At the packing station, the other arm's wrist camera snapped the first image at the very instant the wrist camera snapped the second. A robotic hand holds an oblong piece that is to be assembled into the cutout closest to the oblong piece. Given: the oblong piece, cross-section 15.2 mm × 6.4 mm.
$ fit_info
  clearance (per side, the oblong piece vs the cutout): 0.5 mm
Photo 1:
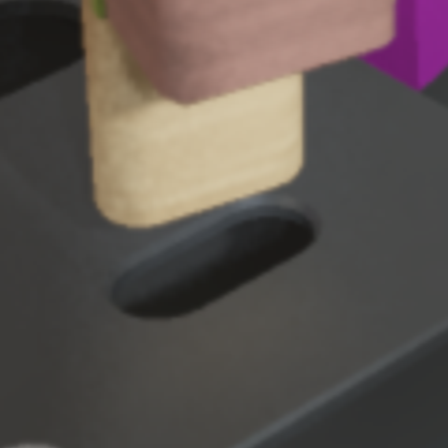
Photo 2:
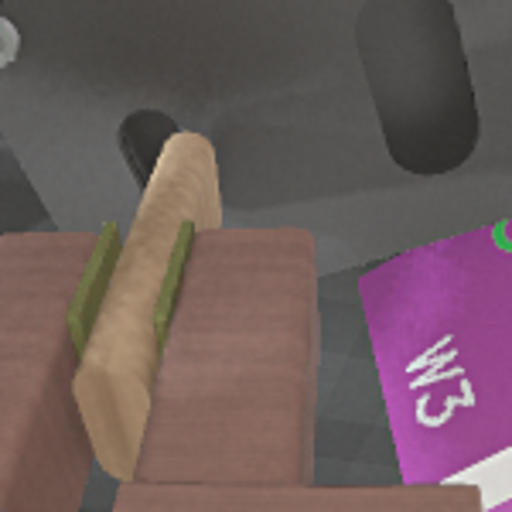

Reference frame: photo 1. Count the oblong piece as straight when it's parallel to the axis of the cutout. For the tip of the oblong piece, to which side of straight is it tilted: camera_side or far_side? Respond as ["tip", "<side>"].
["tip", "far_side"]
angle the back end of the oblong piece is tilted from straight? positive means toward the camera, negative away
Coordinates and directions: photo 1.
+7°
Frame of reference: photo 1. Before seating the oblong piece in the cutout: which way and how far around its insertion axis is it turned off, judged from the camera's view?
clockwise 15°
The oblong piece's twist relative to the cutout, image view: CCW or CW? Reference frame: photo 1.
CW
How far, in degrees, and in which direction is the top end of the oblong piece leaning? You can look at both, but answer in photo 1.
2° to the right
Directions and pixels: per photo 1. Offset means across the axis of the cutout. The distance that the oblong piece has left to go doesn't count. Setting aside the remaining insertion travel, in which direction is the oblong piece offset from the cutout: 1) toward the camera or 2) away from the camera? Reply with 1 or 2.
2
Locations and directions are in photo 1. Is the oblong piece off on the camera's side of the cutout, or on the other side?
the other side
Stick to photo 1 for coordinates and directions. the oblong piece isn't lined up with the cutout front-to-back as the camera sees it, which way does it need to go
forward, toward the camera
